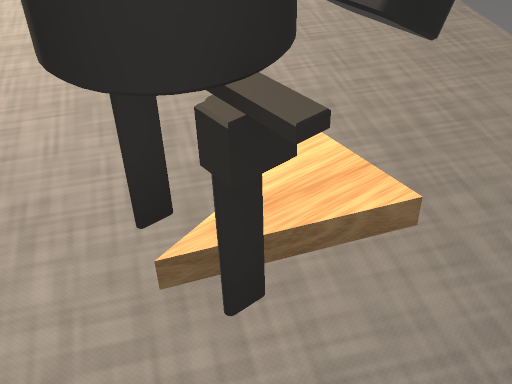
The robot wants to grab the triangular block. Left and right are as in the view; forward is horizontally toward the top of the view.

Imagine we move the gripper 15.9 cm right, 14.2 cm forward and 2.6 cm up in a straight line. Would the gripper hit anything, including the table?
Yes.
